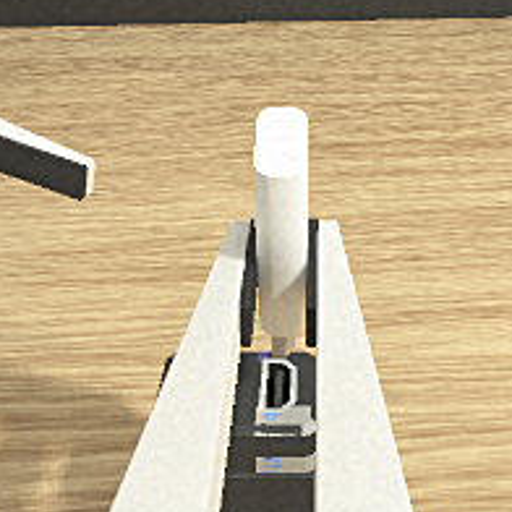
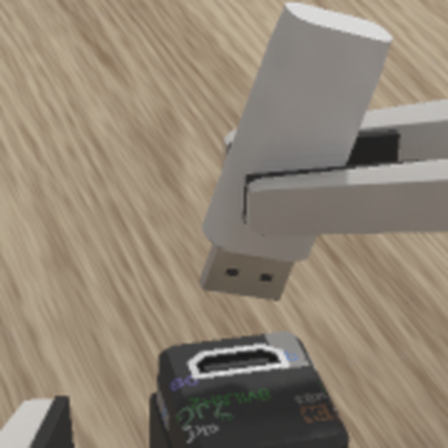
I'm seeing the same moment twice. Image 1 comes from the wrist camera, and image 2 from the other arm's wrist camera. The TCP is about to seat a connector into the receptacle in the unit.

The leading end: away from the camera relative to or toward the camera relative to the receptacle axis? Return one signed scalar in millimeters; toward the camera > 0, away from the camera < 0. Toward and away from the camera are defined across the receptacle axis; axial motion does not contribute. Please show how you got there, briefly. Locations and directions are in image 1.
Image 1: leading end at [284, 328], receptacle at [278, 385]
Image 2: leading end at [237, 289], receptacle at [237, 360]
Let g be the gap along the axis, d the offset away from image 1's camera, and s the offset to the right in image 1
s ≈ 1.5 mm
In image 1 it looks 10.8 mm out along the axis: 0.79 g + 0.62 d = 10.8
In image 2 it looks -0.6 mm across the axis (right is positive): -0.94 d - 0.33 s = -0.6
Solving: g = 13.6 mm, d = 0.1 mm
Answer: -0.1
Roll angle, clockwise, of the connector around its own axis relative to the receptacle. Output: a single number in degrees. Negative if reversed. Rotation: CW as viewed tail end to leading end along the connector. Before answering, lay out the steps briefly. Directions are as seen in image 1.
Across its leading end, its midline runs from [273, 328] to [296, 328]
Matched to the receptacle, that would run from [273, 328] to [296, 328]
So it's rolled about 0°
Answer: 0
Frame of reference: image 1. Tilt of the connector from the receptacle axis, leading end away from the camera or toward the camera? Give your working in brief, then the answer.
If it were straight, the connector would be seen about 55° from end-on
It's seen about 38° from end-on
Its tail end leans 55 - 38 = 17° toward the camera, so its leading end points away from the camera
Answer: Away
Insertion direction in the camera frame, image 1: [0.00, 0.93, 0.36]
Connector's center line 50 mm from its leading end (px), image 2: [339, 21]
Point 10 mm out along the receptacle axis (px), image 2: [239, 312]
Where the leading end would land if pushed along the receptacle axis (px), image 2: [234, 355]
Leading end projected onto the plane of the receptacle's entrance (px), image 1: [285, 384]
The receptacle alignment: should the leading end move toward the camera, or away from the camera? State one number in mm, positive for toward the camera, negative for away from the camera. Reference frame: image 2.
1.4
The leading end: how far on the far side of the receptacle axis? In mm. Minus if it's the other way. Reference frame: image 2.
1.4
